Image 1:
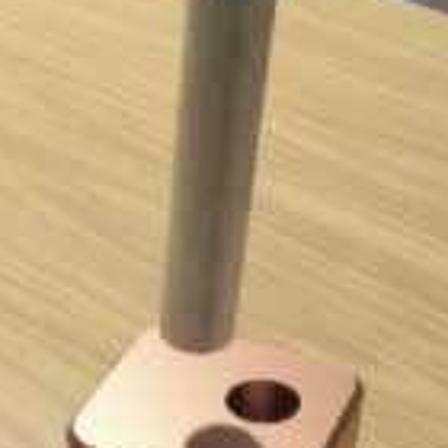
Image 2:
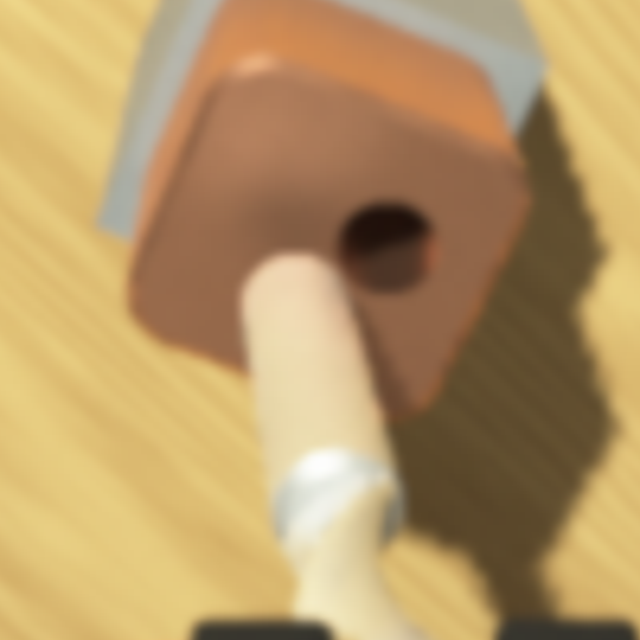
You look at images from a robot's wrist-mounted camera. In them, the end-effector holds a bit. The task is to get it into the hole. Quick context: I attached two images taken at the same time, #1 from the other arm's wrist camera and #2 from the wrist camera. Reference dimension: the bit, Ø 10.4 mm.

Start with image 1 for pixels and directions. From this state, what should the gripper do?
Swing the bit's back end 3° left and 3° towards the camera, pivoting on its leading end. Move the bit 10 mm right and 2 mm away from the camera. Then guide it straight in.
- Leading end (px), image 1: [195, 339]
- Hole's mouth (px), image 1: [262, 401]
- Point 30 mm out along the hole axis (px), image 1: [277, 207]
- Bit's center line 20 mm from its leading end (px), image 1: [210, 199]
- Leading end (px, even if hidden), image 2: [294, 300]
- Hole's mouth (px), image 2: [387, 248]
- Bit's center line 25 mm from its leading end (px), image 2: [315, 401]
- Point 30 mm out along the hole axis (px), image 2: [404, 373]
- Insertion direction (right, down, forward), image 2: [-0.06, -0.44, 0.89]
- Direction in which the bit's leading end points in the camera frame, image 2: [-0.13, -0.39, 0.91]
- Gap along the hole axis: 11 mm
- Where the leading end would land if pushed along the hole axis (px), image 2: [293, 257]
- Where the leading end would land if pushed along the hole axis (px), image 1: [193, 405]
